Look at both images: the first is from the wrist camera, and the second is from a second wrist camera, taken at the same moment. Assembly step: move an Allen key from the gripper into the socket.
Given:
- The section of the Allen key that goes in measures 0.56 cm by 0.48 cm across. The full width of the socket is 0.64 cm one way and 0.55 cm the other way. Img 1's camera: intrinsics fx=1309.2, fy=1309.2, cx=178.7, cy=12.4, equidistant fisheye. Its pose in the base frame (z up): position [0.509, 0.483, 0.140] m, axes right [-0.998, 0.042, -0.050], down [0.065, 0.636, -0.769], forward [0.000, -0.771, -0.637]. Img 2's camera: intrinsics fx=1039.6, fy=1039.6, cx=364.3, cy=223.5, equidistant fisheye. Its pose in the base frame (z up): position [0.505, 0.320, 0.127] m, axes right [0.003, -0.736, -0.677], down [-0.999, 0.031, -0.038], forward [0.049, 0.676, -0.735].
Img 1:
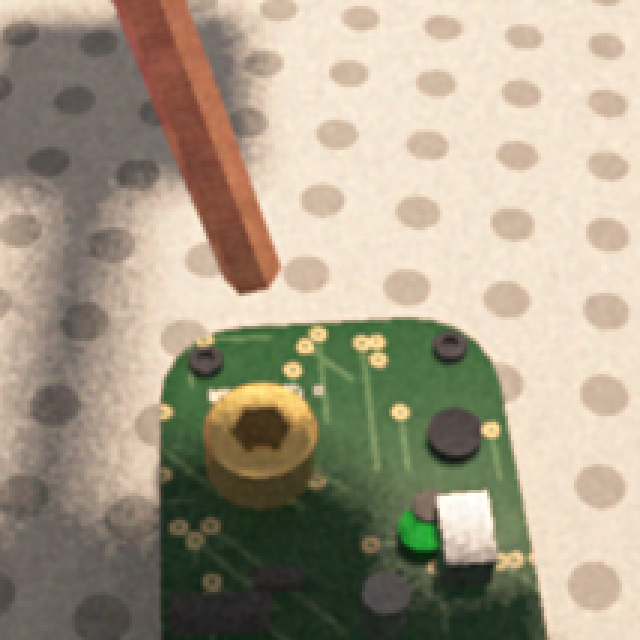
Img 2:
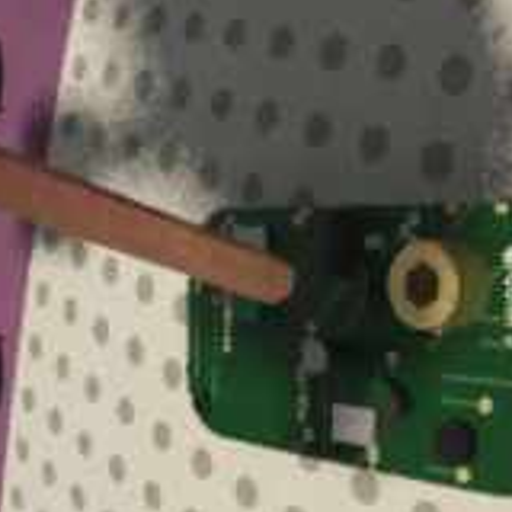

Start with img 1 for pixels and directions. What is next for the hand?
Swing the Allen key's back end 14° to the right and 4° nearer to the camera, pivoting on its tip. Shift the Allen key 1 mm to the right. Then slide it straight in.
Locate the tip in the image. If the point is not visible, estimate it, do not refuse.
[253, 276]
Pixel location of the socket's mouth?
[260, 427]
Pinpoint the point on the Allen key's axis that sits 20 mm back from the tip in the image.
[193, 117]
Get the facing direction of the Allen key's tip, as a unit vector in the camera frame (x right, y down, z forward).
[0.29, 0.78, 0.55]
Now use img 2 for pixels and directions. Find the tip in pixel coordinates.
[279, 281]
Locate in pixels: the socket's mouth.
[420, 285]
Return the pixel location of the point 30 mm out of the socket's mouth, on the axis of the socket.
[249, 286]
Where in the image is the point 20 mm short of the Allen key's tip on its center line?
[151, 234]
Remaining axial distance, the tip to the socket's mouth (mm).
26 mm
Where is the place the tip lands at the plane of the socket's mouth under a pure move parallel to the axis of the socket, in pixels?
[422, 281]
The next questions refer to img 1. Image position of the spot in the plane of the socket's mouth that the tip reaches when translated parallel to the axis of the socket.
[255, 424]
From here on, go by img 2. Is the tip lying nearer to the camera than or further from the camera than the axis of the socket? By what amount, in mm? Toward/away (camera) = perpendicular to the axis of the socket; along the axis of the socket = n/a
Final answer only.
0 mm
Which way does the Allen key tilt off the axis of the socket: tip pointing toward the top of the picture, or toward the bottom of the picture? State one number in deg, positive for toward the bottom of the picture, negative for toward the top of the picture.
14
